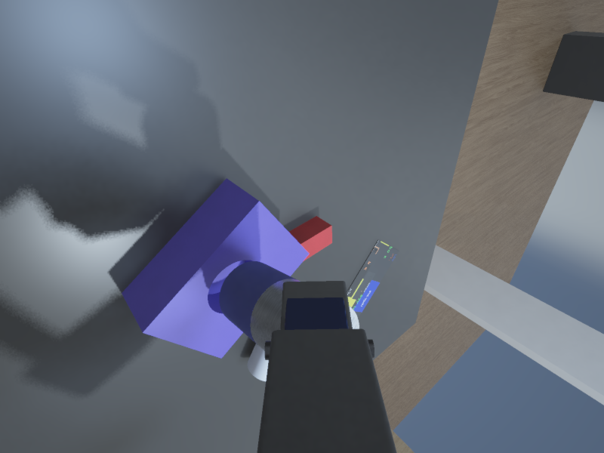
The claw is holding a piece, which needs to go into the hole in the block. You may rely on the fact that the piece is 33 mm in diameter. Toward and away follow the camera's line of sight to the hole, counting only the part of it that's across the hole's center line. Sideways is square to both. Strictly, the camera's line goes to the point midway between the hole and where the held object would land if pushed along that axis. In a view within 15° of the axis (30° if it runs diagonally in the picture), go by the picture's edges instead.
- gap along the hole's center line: 13.2 mm
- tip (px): (249, 292)

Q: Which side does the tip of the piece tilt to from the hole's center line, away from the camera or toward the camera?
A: away

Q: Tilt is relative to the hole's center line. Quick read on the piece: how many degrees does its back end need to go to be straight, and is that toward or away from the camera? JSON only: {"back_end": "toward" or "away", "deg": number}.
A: {"back_end": "away", "deg": 15}
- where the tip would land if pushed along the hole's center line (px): (235, 278)
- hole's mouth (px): (236, 287)
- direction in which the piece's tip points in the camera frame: [-0.61, -0.18, 0.77]

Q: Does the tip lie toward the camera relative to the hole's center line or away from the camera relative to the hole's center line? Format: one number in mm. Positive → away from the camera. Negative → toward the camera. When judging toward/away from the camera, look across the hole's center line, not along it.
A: -5.8

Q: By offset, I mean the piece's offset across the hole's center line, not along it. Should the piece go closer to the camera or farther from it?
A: Farther
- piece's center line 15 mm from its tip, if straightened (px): (265, 309)
